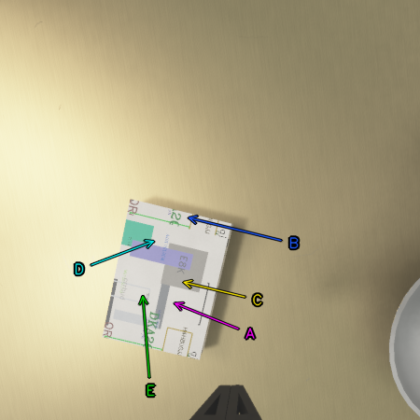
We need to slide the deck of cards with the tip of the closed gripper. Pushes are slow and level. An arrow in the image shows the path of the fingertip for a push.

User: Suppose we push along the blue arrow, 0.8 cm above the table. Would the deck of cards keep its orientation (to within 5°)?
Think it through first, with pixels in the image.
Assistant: The push goes from (281, 240) to (189, 217).
In the image, it goes mostly left.
The center of mass is at (169, 279).
The push's line passes above the center of mass.
Pushing left, above the center of mass, turns it counterclockwise.
Answer: No
